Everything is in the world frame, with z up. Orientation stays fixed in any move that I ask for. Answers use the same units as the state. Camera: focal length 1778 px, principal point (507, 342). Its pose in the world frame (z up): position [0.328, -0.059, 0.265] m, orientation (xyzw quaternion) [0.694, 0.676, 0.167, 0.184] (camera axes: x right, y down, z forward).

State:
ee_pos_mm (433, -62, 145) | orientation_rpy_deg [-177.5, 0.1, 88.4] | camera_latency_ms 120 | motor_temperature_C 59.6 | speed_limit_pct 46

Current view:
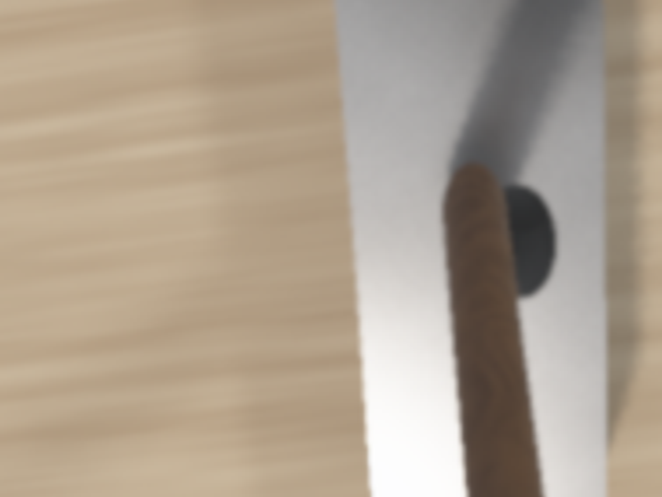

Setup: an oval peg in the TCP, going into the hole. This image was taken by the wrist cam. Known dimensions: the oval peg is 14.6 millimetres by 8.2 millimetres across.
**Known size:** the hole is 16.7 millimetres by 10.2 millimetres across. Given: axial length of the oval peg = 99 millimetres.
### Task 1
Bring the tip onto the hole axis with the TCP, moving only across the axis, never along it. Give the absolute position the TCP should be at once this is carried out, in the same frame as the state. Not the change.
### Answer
(439, -56, 145)
